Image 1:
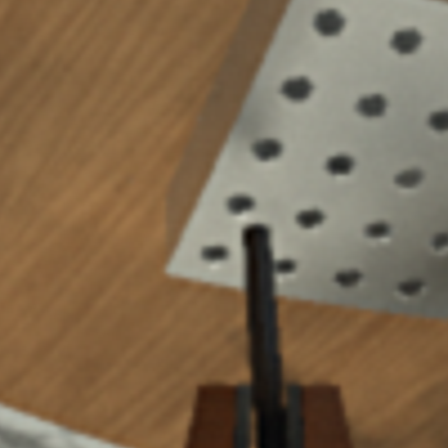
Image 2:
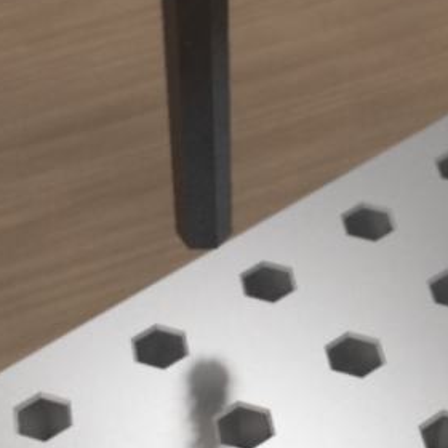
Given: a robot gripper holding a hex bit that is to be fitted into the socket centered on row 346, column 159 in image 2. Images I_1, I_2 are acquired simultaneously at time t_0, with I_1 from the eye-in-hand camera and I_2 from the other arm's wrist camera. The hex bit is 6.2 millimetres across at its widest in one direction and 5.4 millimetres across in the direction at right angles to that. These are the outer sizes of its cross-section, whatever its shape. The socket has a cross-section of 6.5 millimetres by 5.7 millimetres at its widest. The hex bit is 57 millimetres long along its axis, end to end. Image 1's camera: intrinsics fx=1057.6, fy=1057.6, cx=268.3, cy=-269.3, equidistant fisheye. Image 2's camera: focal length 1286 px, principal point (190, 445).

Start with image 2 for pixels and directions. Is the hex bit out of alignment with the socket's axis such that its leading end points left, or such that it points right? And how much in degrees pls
0 degrees
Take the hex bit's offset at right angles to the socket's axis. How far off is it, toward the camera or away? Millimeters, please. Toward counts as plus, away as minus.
-4 mm
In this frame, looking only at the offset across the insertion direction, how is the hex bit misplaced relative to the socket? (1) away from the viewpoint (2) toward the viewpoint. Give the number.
1
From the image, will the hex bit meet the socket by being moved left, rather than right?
Yes
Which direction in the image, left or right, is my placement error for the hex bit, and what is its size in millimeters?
Right, 6 mm
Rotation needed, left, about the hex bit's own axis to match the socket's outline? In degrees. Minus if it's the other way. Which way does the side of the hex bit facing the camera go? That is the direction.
+20
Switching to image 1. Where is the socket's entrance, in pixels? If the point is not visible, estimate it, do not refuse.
(240, 206)
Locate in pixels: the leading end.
(256, 231)
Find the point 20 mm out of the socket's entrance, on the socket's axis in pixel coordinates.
(244, 278)
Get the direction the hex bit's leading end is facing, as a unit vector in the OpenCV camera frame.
[-0.06, -0.34, 0.94]
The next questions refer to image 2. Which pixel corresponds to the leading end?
(204, 234)
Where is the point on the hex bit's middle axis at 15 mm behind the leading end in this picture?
(199, 123)
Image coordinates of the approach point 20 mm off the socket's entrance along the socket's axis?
(148, 216)
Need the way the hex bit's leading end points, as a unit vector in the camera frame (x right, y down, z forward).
[0.04, 0.62, 0.79]
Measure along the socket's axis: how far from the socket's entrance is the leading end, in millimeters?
13 mm
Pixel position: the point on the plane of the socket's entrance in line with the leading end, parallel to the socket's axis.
(207, 320)
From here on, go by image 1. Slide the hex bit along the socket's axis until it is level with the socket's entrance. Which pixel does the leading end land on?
(252, 184)
